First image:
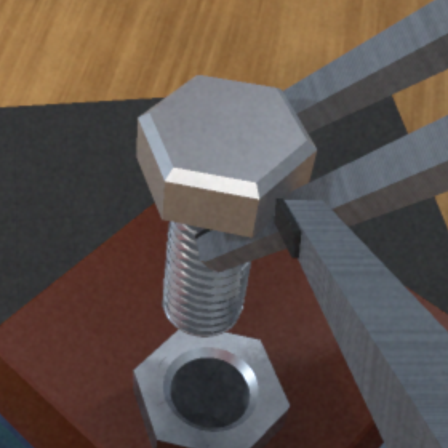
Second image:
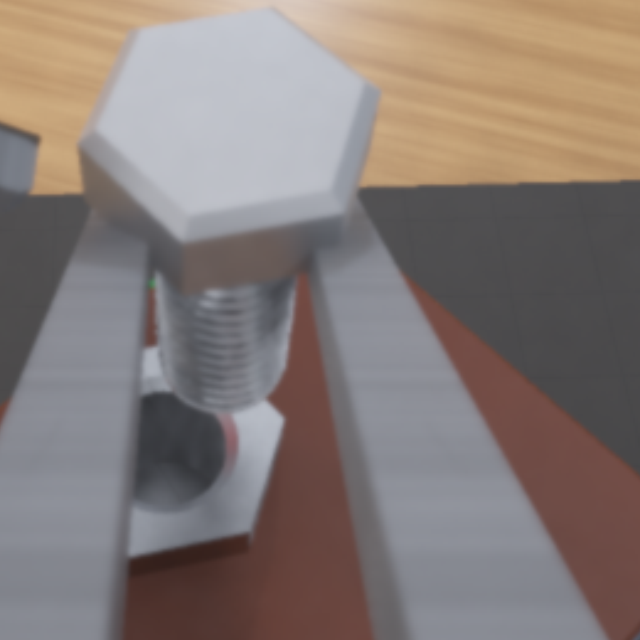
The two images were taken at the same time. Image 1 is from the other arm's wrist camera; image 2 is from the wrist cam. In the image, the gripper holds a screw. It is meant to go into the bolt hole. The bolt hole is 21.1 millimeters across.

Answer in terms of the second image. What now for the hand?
Move the screw 0.9 cm to the left and 0.3 cm toward the viewer. Then guide it straight in.
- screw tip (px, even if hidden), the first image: (201, 305)
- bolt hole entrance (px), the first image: (210, 388)
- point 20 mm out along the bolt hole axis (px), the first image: (217, 347)
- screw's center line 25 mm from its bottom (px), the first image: (210, 243)
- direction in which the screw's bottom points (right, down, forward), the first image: [0.02, 0.65, 0.76]
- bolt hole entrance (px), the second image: (165, 442)
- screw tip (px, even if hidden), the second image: (221, 358)
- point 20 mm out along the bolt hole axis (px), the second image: (162, 390)
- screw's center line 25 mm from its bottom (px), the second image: (225, 275)
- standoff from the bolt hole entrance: 2.5 cm
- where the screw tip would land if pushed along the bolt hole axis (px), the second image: (219, 425)
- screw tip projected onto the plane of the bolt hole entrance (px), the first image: (194, 358)
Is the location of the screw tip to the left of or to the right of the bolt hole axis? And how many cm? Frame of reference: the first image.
0.5 cm left
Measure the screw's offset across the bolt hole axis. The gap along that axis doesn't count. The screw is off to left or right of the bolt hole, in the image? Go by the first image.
Left
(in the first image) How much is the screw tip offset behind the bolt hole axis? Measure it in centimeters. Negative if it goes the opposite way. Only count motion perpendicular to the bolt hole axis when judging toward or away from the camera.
0.8
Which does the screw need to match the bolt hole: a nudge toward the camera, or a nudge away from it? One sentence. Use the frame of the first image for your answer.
It needs a nudge toward the camera.
